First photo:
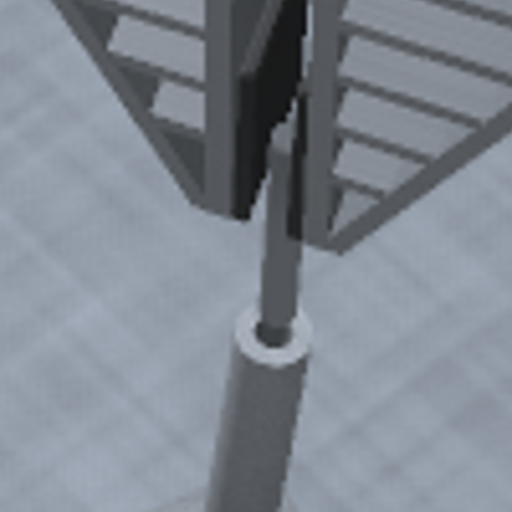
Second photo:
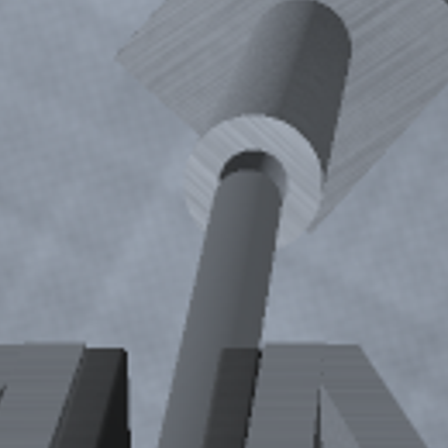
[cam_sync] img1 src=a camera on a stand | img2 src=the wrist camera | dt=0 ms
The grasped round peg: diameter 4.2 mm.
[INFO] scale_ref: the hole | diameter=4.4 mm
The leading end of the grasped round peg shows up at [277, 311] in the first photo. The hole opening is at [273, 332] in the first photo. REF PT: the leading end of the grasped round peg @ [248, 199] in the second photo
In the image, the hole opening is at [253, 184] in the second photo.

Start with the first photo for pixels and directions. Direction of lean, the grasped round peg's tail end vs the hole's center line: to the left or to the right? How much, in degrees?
2 degrees left

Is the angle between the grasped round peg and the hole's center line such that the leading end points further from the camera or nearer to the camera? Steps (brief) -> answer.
Leading end at [277, 311]
30 mm back along its center line: [285, 206]
If it were straight, that would be at [304, 160]
The difference has a component of 45.1 px nearer to the camera
At about 7.7 px/mm, that's 45.1 / 7.7 = 5.9 mm
Its tail end leans asin(5.9 / 30) = 11° that way, so its leading end points further from the camera
Final answer: further
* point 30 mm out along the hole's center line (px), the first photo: [300, 182]
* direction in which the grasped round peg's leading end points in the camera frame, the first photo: [0.07, 0.42, 0.90]
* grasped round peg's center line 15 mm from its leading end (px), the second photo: [226, 312]
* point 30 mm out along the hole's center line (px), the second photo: [207, 314]
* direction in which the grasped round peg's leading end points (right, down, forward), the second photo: [0.00, -0.23, 0.97]
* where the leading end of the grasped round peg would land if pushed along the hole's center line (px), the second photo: [253, 184]
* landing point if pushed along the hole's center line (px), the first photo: [273, 332]

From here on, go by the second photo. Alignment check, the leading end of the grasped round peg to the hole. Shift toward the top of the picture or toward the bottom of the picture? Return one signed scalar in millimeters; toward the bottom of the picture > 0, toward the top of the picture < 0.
0.0
